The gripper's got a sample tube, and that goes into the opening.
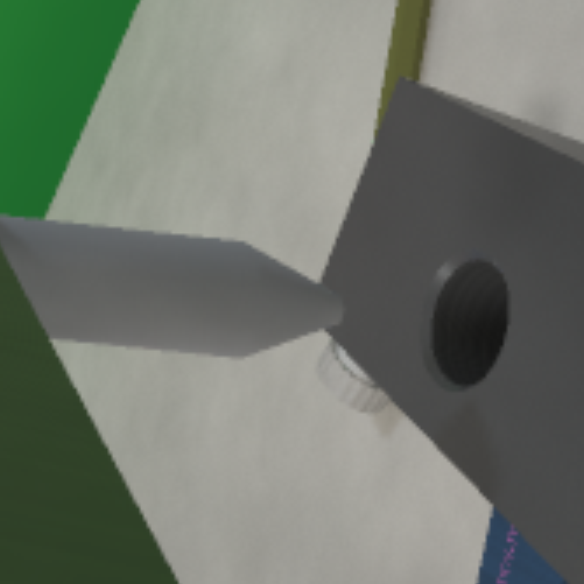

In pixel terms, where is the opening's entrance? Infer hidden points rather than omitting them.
x=462, y=319

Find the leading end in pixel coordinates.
x=337, y=309

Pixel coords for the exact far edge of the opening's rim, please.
x=427, y=307

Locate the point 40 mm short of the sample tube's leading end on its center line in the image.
x=86, y=282

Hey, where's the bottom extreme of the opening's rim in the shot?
x=447, y=381

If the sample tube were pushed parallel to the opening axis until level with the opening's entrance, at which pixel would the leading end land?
x=474, y=356

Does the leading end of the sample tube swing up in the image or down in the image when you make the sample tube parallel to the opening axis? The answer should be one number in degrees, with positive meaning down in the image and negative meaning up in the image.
13

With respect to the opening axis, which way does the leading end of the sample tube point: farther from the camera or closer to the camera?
closer

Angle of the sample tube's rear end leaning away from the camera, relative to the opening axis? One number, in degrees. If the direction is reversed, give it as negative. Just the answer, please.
4

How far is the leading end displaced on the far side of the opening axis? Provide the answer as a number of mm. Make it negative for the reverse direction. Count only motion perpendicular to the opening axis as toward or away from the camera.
-5.2

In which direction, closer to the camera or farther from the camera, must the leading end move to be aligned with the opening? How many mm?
farther, 5.2 mm
